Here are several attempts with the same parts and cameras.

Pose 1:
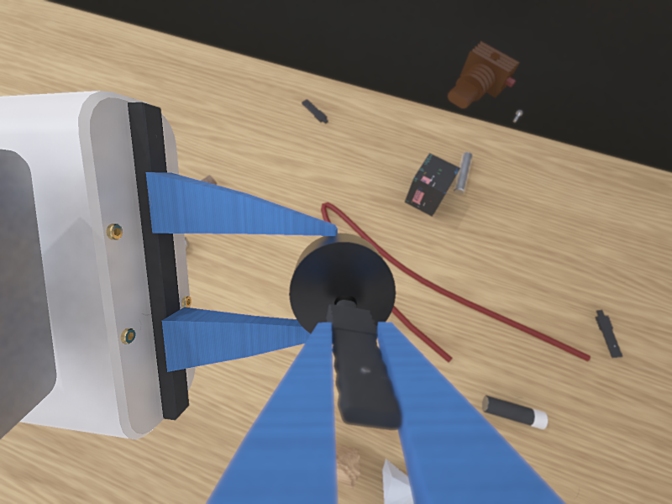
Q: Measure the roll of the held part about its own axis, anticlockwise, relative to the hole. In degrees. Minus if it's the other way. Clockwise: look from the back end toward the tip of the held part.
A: -11
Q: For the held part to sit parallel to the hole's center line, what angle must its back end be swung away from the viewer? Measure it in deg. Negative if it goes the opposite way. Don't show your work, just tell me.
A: -1
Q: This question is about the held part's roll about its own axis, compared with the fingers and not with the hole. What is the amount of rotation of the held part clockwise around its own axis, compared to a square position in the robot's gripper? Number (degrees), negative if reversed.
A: 11

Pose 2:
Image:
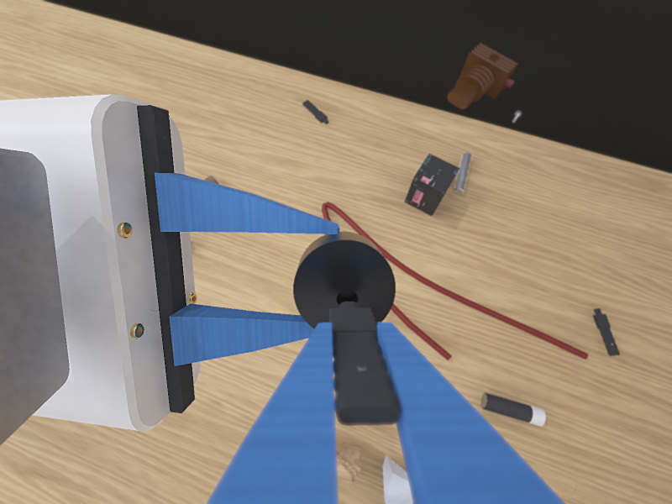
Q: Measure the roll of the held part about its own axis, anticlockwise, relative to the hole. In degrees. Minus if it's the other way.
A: 0
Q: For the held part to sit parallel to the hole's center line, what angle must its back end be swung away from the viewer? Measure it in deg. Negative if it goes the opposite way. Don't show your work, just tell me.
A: 0
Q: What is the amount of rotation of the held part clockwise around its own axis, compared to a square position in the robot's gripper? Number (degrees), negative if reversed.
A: 0

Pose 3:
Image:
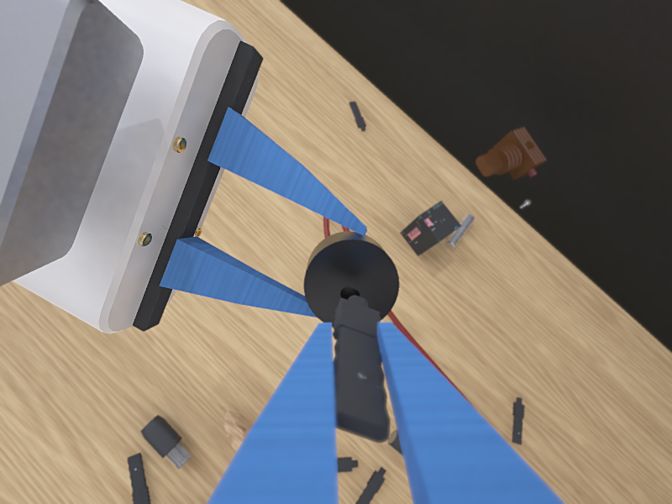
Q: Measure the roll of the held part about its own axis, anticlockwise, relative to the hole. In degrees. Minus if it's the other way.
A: 5
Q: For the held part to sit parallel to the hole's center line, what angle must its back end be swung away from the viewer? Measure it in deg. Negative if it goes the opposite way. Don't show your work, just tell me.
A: -3
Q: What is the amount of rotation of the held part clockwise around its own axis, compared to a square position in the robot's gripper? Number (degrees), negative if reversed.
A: 20

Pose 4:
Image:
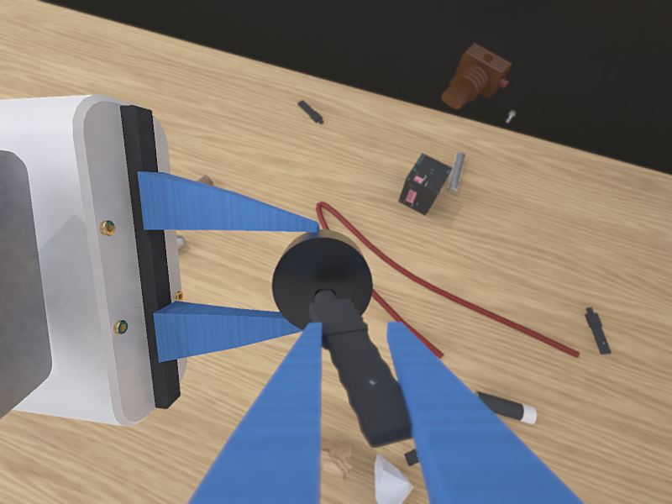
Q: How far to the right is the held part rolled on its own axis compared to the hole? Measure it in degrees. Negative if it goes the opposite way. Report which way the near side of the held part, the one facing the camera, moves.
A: 0
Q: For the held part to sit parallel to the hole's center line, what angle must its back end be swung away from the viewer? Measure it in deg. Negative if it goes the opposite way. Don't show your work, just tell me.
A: -11
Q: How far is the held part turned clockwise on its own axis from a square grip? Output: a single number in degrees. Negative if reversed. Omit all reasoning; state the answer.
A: 2

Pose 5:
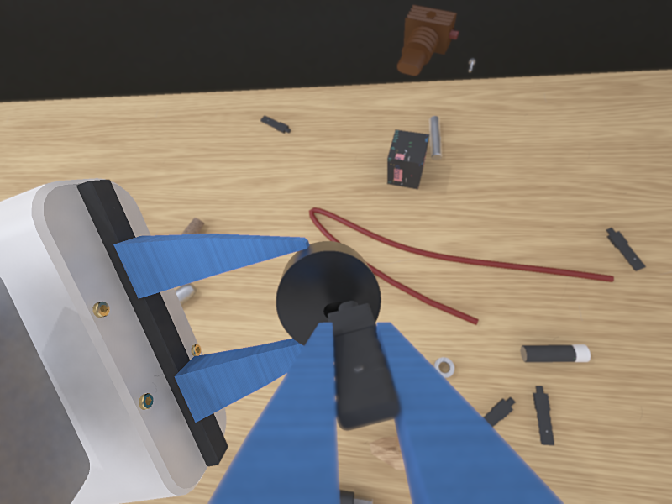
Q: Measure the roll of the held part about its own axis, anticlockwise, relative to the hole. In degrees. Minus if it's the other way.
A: -2
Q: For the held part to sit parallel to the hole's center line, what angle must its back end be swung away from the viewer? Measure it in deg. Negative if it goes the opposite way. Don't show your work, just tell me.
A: 0
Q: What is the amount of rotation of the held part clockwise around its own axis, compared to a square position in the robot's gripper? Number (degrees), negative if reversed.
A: -15

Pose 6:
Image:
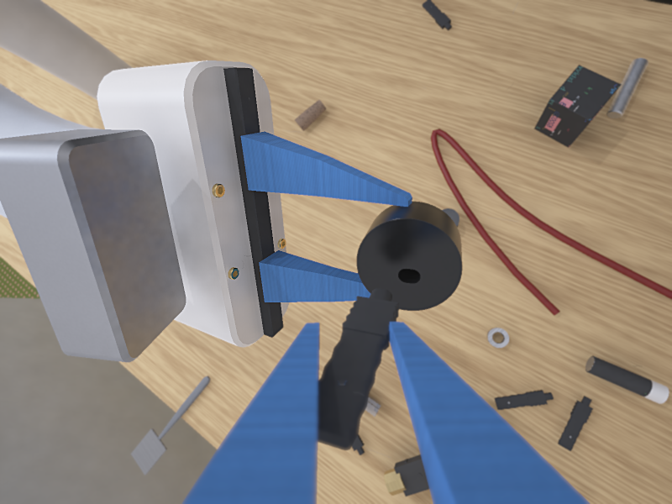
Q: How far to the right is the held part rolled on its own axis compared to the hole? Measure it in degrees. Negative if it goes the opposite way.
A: 0
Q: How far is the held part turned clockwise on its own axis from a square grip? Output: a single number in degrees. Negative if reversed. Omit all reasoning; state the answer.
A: -2

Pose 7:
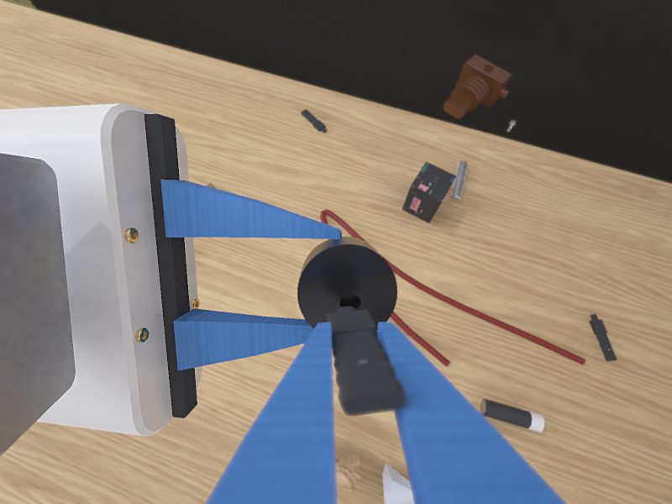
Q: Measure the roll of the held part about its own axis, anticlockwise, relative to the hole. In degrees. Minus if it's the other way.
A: 6
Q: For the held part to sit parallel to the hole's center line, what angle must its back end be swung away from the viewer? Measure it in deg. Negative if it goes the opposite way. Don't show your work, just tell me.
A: 3
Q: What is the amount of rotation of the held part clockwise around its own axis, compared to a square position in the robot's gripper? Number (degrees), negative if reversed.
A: -6

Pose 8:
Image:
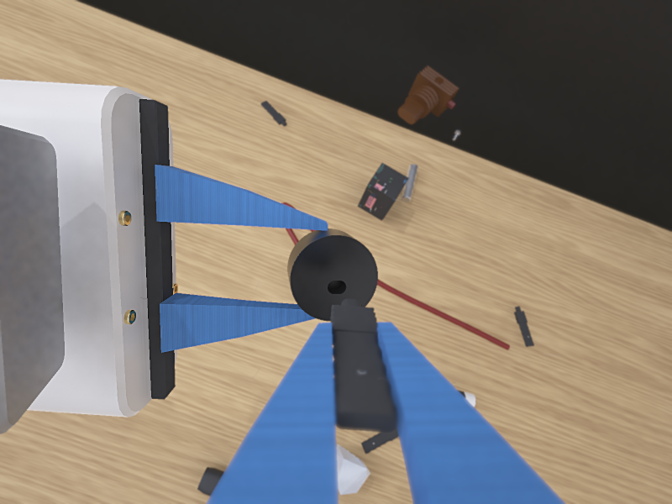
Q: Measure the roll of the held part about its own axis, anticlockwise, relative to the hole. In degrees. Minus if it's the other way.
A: -1
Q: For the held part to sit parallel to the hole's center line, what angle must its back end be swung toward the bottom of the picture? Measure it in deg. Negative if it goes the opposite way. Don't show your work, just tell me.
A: -2
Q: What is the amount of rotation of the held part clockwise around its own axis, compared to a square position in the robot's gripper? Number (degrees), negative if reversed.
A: 5
